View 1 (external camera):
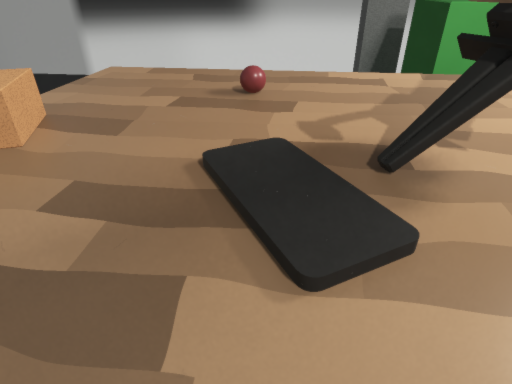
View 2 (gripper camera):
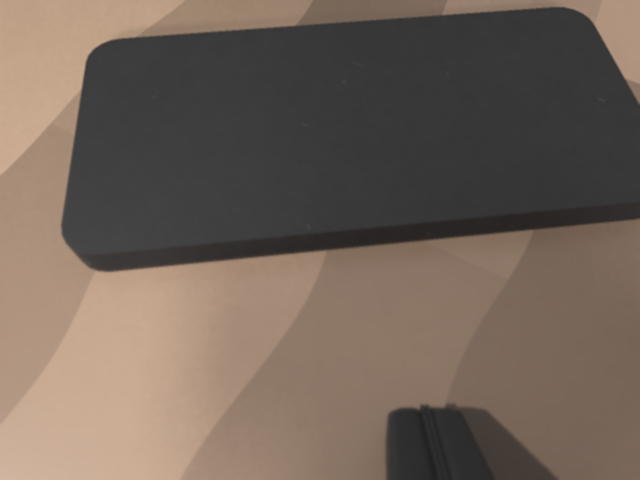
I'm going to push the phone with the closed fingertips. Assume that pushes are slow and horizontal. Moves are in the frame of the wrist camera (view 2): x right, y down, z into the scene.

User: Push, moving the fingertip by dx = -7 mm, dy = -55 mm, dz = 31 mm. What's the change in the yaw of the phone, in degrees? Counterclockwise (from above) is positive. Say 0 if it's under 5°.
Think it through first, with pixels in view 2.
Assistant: The push goes from (422, 423) to (373, 171).
In view 2, it goes mostly up.
The center of mass is at (360, 122).
The push's line passes through the center of mass.
Pushing up, through the center of mass, slides it with almost no turn.
Answer: 0
